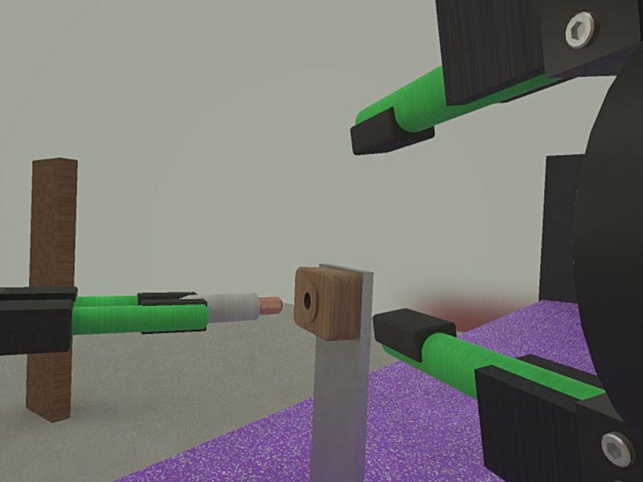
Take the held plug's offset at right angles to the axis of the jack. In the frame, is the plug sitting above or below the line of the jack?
Below
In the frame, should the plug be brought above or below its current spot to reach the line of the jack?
Above
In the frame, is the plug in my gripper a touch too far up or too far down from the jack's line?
down
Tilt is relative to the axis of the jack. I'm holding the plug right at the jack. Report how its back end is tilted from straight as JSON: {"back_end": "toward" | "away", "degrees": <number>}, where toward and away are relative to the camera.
{"back_end": "toward", "degrees": 4}
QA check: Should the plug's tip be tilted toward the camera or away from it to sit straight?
The tip should be tilted 4° toward the camera.
